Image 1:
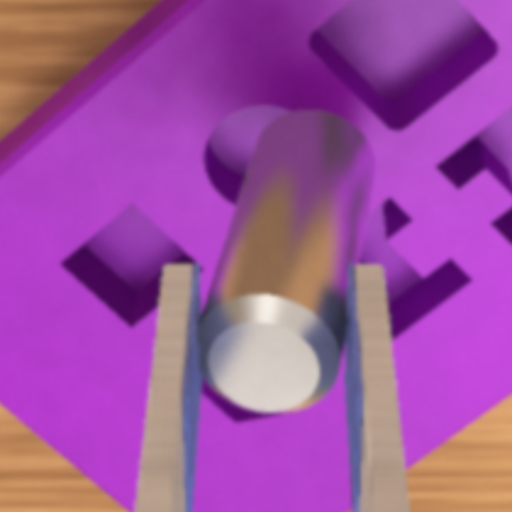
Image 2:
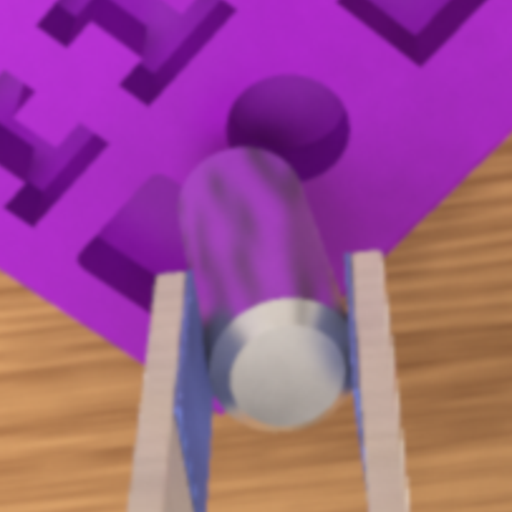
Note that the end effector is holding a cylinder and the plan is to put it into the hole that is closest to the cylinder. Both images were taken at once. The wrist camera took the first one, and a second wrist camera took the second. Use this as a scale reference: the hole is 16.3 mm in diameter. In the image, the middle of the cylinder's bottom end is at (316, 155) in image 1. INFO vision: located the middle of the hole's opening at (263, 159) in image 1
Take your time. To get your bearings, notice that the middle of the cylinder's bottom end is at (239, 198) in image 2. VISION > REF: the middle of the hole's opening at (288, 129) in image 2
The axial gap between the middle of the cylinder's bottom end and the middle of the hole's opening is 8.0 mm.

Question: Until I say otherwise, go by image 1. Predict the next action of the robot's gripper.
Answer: Swing the cylinder's tail end 9° right and 4° toward the camera, pivoting on its tip. Shift the cylinder 7.0 mm left and 4.7 mm away from the camera. Then push it straight in.
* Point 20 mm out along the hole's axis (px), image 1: (262, 234)
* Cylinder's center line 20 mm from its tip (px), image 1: (294, 243)
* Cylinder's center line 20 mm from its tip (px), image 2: (259, 272)
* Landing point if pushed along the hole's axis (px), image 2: (240, 167)
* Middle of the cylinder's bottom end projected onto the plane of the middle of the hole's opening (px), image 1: (314, 128)
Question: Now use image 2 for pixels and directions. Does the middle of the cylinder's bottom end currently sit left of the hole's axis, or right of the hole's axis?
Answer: Left
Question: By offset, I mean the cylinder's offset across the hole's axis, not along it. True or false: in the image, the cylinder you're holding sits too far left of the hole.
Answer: True
